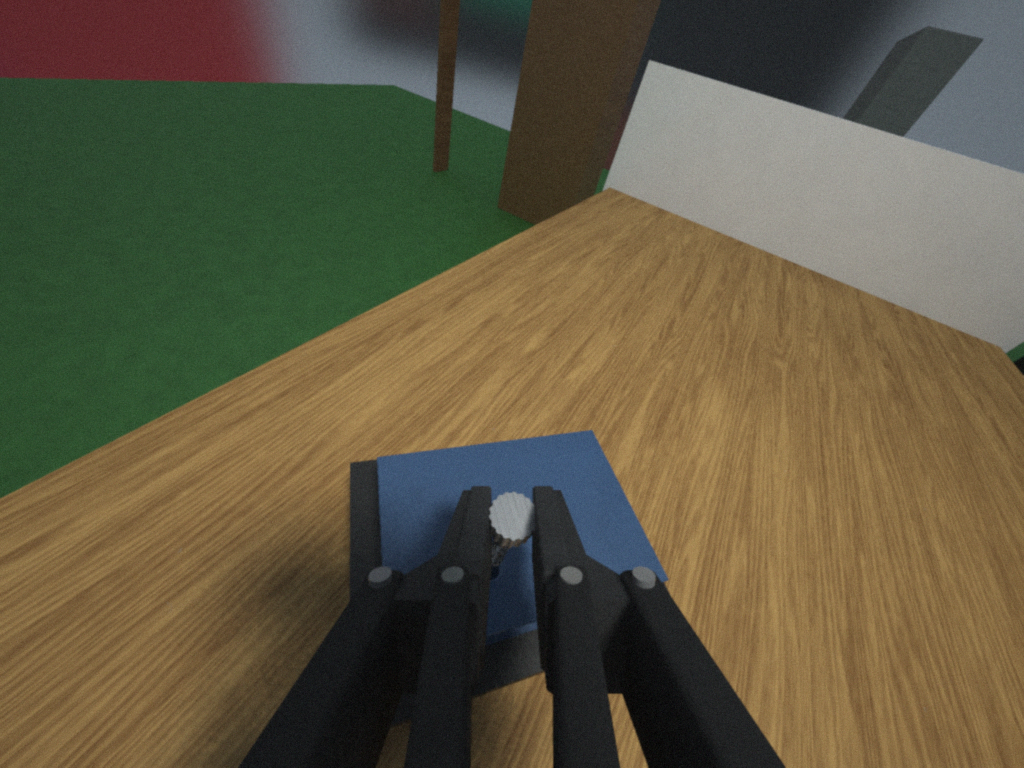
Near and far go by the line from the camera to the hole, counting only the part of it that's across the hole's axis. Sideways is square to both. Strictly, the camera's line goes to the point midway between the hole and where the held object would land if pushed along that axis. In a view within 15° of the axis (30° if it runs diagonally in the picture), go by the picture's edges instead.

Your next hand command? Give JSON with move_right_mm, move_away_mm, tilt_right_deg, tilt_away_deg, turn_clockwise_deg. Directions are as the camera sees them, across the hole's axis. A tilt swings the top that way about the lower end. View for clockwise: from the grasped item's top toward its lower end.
{"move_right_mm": 0.2, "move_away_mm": -0.3, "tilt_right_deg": 1, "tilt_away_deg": 1, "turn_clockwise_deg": 0}
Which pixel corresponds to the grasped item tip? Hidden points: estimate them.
(495, 557)
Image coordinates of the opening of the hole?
(490, 568)
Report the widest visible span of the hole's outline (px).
21
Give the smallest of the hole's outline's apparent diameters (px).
19
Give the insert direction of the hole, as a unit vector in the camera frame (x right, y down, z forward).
[-0.20, 0.68, 0.70]
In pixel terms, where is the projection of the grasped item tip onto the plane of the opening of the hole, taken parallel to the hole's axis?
(490, 567)
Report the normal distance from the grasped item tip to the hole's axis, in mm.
0
